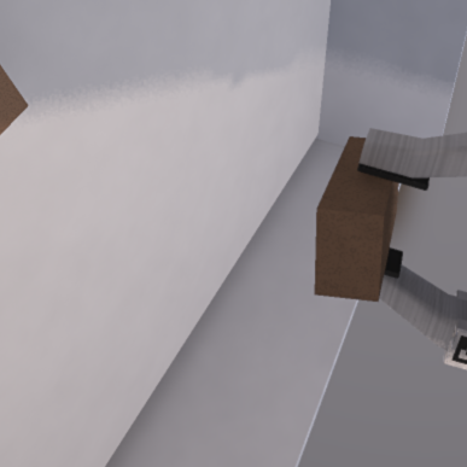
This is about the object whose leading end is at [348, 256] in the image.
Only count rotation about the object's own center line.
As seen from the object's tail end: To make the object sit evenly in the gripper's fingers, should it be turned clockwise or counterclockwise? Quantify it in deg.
counterclockwise, 11°
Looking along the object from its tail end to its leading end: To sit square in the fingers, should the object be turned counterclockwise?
yes
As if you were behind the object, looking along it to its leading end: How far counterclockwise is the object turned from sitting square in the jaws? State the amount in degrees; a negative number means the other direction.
-11
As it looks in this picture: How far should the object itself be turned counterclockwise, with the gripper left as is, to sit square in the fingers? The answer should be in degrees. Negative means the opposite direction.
-11
